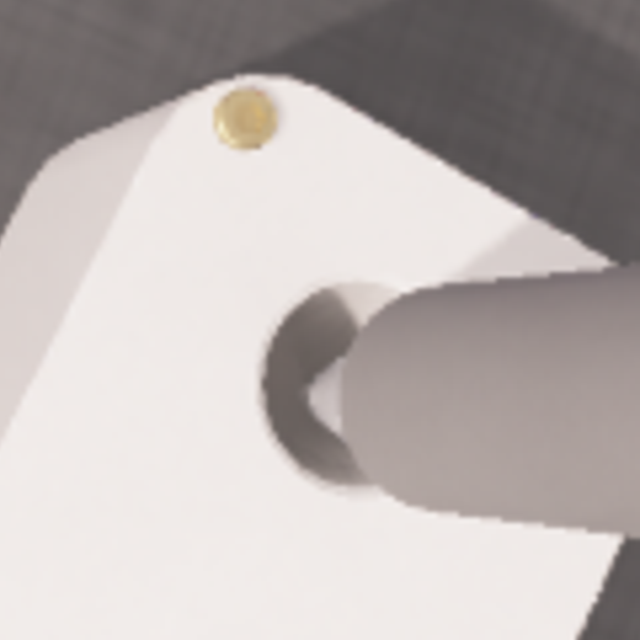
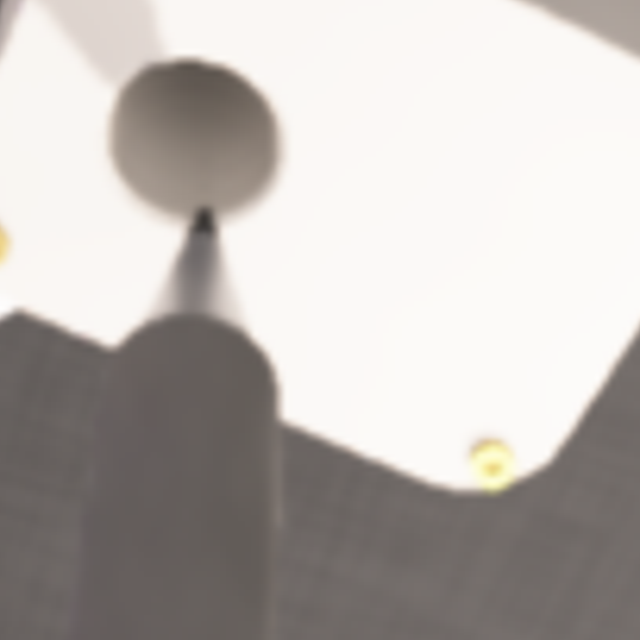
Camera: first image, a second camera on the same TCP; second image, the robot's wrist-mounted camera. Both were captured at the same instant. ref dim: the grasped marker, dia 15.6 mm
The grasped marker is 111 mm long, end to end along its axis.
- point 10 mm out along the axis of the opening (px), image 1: (410, 381)
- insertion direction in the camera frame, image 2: [0.00, -0.66, 0.75]

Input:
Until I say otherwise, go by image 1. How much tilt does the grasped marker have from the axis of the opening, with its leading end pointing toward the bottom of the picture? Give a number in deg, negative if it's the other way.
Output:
-1

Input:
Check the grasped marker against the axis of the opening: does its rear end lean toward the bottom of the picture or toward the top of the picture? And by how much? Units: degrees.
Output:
down, 1 degree
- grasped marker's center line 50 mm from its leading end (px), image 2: (180, 526)
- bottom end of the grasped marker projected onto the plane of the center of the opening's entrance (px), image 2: (207, 200)
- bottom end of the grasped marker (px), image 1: (307, 396)
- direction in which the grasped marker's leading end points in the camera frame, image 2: [-0.02, -0.67, 0.74]
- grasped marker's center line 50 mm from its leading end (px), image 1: (562, 400)
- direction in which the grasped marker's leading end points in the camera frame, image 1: [-0.38, -0.01, 0.93]
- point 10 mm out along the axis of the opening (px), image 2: (185, 194)

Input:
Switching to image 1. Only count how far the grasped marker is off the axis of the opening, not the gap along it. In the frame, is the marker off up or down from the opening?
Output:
down

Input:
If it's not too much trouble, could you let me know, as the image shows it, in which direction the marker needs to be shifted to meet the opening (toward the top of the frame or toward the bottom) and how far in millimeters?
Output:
Toward the top of the frame, 0.8 mm
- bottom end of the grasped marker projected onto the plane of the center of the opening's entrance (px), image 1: (295, 397)
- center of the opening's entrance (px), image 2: (192, 144)

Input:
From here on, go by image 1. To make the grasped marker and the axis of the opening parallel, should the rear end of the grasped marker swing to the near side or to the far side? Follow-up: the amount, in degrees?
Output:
far side, 1 degree

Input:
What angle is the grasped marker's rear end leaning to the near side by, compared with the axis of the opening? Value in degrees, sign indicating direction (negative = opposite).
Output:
+1
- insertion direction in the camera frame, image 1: [-0.40, 0.01, 0.92]

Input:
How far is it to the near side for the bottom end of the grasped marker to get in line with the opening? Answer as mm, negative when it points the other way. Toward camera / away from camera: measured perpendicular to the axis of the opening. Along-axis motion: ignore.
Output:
-5.9

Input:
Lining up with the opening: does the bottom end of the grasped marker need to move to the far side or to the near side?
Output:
far side
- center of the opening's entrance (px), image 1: (364, 384)
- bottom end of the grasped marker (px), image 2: (205, 213)

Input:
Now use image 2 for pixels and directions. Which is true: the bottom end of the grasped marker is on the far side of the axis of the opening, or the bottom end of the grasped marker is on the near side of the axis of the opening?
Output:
far side
